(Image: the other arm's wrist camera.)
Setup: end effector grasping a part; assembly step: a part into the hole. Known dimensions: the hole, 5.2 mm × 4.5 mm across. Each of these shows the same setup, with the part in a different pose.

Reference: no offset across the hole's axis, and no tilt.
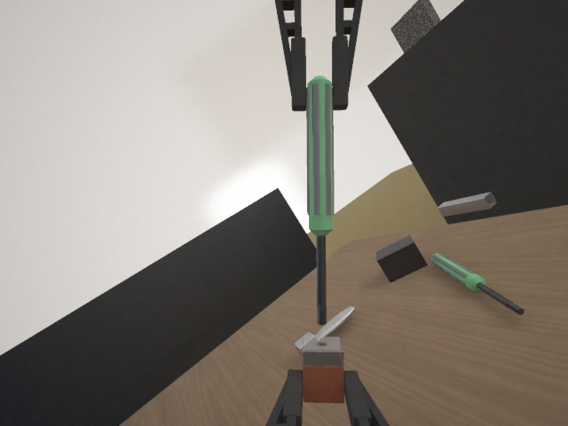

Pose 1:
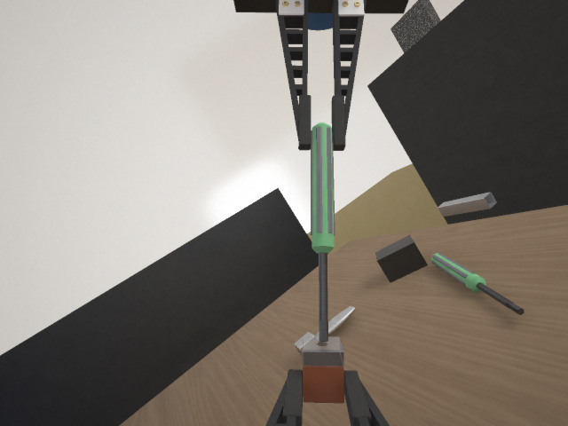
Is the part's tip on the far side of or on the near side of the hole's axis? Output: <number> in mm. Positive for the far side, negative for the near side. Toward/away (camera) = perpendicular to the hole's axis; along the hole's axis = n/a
+1.1

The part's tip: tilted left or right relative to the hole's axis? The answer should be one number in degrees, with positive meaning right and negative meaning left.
0
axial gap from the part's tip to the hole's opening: 0.9 mm

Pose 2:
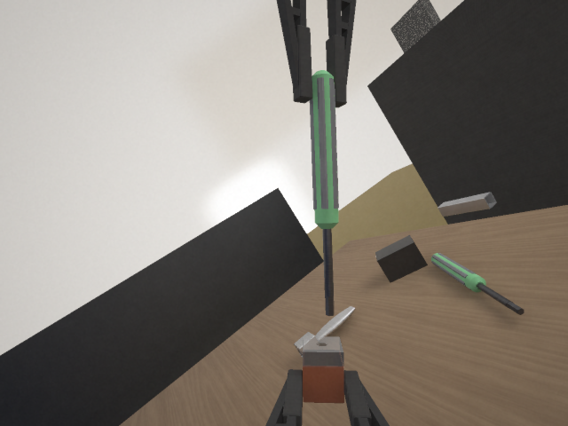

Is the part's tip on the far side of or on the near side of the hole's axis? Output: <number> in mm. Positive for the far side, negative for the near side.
+4.4

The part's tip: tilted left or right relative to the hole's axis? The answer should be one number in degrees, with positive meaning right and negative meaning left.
+1
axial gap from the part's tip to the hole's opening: 13.1 mm

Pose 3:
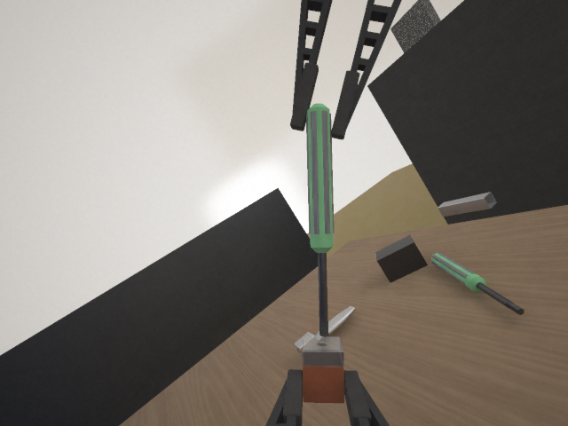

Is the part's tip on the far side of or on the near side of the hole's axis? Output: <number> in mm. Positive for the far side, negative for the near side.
+10.1

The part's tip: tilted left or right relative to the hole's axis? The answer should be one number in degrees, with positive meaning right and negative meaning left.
+1
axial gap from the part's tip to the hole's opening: 0.2 mm

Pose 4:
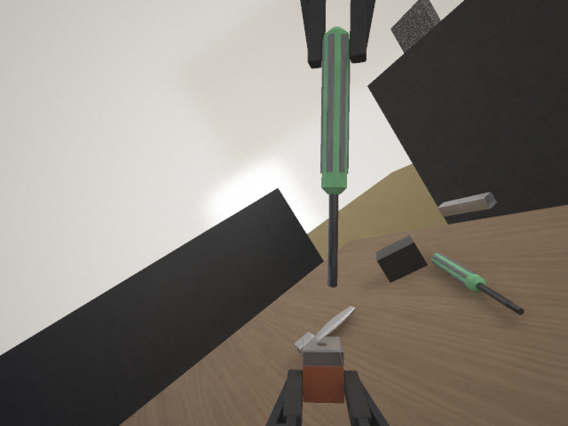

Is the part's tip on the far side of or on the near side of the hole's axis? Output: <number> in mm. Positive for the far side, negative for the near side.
-5.2

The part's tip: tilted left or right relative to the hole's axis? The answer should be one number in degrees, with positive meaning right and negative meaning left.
-1
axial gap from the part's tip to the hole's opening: 29.8 mm
